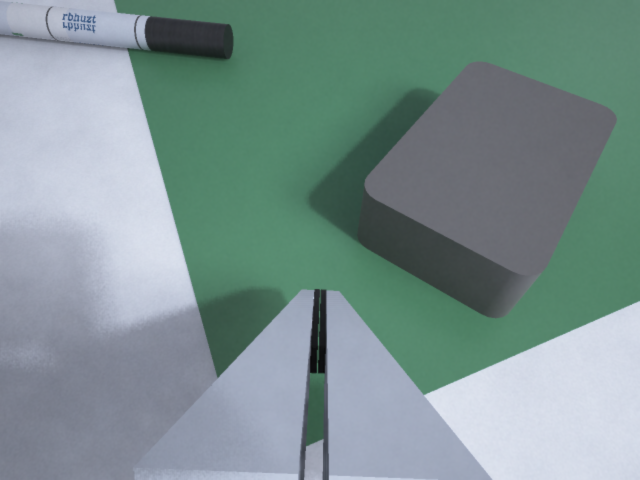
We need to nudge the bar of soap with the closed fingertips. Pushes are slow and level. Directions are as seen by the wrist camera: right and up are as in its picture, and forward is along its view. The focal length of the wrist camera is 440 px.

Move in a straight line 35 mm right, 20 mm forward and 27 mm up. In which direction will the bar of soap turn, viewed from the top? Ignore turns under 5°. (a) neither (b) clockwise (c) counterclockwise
a

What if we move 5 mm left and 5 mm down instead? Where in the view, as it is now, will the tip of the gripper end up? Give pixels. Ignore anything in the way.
(303, 317)
